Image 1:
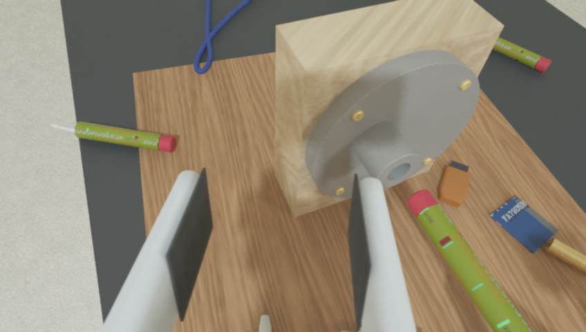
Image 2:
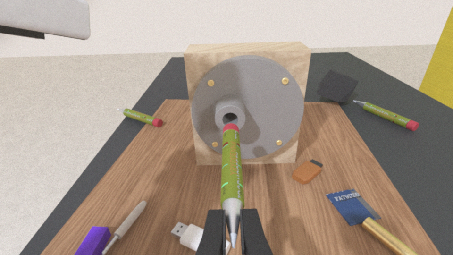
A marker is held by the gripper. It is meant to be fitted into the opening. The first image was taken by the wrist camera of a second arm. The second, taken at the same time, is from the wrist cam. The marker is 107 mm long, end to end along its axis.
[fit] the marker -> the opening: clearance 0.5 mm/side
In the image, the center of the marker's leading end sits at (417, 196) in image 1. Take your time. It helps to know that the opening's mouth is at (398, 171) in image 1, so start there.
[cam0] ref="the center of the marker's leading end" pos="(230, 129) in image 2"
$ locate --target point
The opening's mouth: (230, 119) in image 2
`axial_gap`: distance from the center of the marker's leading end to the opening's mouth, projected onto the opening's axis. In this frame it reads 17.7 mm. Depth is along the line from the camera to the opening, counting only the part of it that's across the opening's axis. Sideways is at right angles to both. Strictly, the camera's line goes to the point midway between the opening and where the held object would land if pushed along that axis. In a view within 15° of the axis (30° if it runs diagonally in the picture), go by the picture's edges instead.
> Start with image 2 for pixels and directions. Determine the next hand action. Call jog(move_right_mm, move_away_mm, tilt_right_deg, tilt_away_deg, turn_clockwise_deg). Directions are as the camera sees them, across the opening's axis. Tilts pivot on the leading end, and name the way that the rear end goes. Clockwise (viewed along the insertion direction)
jog(-0.4, 0.0, 0, 0, 0)
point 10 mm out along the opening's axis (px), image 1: (408, 185)
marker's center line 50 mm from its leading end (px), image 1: (476, 280)
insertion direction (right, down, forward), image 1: [-0.39, -0.74, 0.55]
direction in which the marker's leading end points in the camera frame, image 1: [-0.38, -0.74, 0.55]
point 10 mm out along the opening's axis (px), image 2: (230, 125)
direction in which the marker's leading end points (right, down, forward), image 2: [0.00, -0.51, 0.86]
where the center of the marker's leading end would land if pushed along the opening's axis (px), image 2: (230, 119)
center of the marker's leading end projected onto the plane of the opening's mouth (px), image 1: (399, 171)
